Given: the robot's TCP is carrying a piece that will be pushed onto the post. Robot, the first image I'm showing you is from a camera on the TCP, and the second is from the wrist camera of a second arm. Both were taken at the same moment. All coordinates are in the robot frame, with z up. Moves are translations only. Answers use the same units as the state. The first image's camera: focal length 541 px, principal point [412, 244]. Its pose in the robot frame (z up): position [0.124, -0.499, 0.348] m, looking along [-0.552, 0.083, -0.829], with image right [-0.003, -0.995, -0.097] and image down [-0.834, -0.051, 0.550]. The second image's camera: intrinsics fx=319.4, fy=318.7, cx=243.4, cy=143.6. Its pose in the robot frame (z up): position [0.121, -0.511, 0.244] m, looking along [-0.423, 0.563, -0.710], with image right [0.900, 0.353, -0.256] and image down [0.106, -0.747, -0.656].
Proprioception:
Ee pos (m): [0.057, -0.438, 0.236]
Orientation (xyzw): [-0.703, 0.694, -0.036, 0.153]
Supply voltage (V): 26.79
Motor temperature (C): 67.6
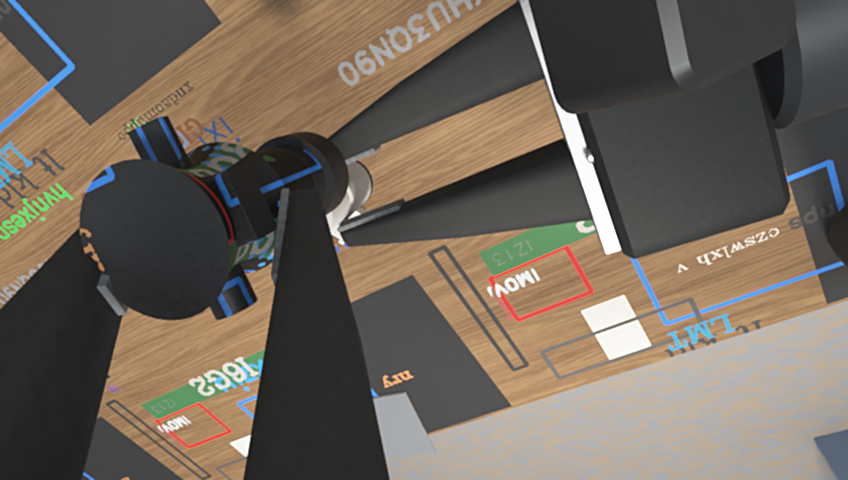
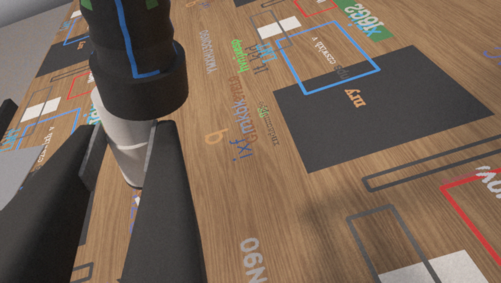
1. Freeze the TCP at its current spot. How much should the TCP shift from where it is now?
[0.000, 0.000, 0.000]
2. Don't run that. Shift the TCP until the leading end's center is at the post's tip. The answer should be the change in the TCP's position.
[-0.018, 0.003, -0.002]
